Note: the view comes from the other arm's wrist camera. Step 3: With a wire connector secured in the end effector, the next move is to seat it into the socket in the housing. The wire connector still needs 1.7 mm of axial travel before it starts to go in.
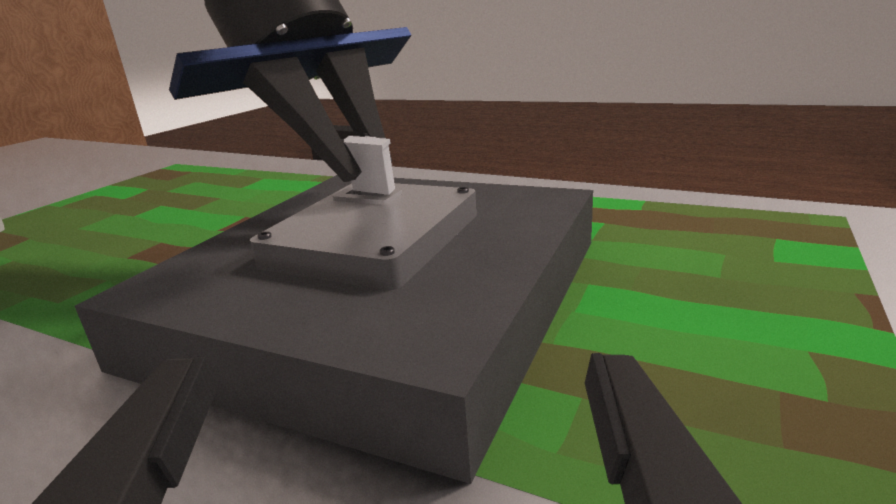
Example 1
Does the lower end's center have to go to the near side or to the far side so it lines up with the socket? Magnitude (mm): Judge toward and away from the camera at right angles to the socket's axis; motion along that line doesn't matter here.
Far side, 2.4 mm
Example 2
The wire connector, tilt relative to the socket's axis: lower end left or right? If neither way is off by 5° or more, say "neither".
neither
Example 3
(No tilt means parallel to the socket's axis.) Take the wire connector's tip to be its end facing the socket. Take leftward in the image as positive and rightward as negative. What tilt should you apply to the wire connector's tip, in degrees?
2.3°
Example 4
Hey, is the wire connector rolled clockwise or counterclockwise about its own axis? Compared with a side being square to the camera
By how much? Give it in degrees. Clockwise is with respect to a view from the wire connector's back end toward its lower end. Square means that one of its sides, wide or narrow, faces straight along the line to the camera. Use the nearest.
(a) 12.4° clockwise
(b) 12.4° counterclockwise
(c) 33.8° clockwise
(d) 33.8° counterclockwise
c
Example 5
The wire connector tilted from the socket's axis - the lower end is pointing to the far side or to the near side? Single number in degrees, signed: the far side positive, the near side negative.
+8.4
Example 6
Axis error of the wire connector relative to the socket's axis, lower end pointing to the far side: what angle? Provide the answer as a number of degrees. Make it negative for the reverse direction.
+8.4
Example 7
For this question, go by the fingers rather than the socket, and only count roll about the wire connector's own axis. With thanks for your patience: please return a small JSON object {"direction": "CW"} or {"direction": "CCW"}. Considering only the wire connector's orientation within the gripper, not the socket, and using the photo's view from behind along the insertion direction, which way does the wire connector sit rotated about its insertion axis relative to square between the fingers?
{"direction": "CCW"}
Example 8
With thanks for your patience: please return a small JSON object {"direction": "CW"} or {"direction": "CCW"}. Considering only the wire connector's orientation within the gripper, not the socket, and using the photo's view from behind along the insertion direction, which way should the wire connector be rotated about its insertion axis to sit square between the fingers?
{"direction": "CW"}
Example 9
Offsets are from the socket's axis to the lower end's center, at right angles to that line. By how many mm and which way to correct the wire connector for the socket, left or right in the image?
3.6 mm left
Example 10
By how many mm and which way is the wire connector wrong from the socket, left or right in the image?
3.6 mm right
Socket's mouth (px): (366, 192)
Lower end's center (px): (374, 189)
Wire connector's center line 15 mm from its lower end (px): (368, 160)
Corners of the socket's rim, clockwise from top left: (344, 193), (353, 188), (389, 191), (381, 196)
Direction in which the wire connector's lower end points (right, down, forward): [0.09, 0.83, 0.54]
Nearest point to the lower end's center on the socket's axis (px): (366, 189)
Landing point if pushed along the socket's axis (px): (374, 193)
